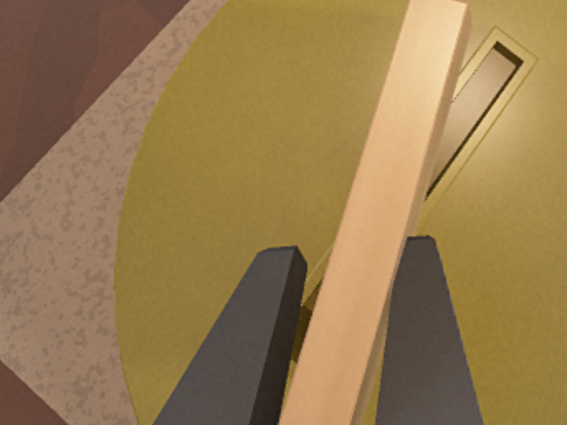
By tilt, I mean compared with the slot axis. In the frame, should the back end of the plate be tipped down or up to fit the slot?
up
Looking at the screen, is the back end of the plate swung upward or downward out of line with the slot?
downward
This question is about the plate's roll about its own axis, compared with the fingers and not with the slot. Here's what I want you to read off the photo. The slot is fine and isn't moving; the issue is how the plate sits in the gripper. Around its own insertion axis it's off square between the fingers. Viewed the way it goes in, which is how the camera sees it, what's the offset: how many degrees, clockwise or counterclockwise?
19 degrees clockwise
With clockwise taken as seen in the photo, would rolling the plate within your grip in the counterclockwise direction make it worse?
No
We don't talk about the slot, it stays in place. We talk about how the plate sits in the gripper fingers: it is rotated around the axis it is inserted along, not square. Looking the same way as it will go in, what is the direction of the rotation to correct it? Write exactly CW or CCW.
CCW
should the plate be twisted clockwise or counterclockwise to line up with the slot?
clockwise
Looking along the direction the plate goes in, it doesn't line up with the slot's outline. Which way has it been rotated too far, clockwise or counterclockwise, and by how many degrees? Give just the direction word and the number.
counterclockwise 22
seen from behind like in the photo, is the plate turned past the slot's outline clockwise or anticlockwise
anticlockwise
